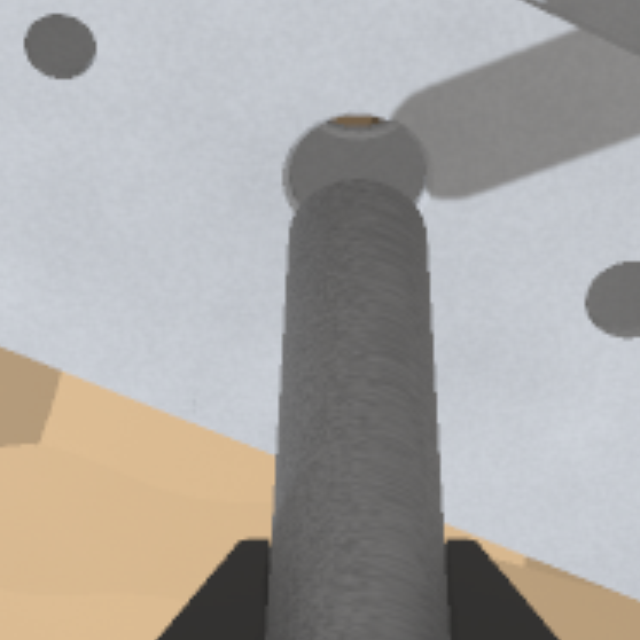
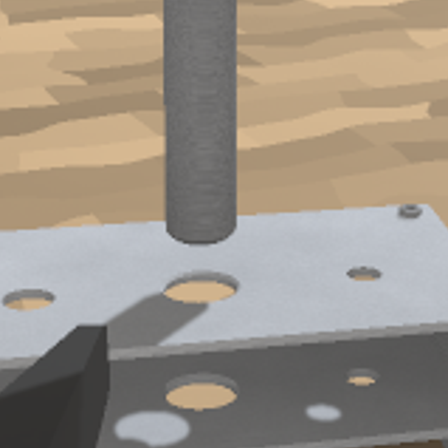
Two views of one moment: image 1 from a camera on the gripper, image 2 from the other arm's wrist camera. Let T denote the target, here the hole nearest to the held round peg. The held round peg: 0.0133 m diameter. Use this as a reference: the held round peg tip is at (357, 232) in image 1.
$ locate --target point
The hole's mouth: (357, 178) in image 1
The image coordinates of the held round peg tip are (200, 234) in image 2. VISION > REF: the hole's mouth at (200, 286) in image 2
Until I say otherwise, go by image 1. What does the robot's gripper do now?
It's lined up and straight, so slide it straight in.
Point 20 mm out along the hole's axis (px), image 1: (357, 287)
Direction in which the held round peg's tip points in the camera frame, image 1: [0.00, -0.54, 0.84]
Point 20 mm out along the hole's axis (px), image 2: (199, 188)
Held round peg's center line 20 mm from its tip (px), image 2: (200, 134)
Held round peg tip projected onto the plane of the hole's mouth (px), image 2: (201, 286)
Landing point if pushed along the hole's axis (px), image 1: (357, 177)
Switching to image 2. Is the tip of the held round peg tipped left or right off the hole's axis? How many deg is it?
0°
